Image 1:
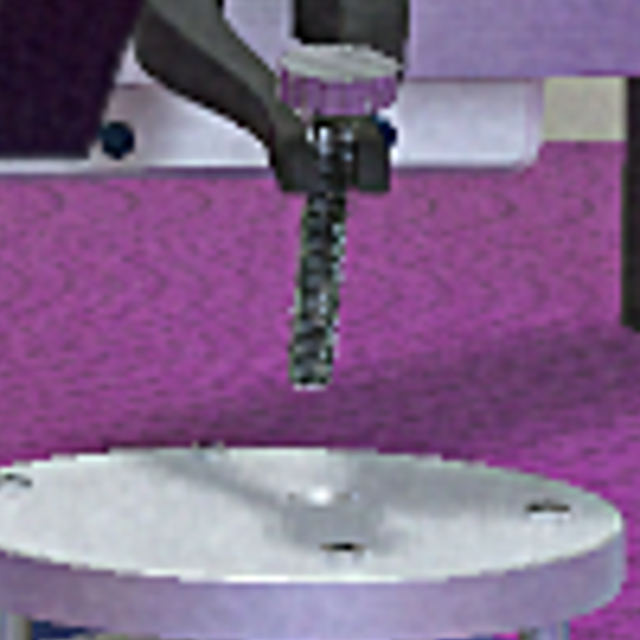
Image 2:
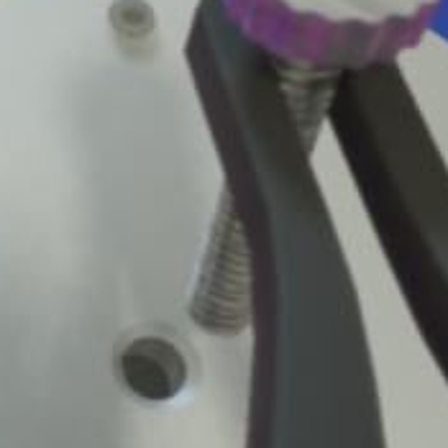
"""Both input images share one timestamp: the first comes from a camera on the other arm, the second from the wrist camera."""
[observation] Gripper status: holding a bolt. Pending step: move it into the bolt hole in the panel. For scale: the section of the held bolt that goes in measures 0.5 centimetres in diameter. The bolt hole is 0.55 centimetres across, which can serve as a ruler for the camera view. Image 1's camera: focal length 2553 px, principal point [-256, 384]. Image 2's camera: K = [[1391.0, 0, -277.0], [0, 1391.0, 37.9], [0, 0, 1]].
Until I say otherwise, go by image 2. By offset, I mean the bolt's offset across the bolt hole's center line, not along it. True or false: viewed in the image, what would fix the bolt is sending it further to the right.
False
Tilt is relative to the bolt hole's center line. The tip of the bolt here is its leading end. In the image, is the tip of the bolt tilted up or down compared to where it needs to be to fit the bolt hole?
down
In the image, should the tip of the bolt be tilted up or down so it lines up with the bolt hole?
up
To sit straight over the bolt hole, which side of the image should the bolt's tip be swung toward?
Left
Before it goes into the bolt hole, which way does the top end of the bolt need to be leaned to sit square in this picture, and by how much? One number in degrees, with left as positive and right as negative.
-2°
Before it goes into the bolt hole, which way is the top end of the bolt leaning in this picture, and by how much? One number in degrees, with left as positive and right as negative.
2°
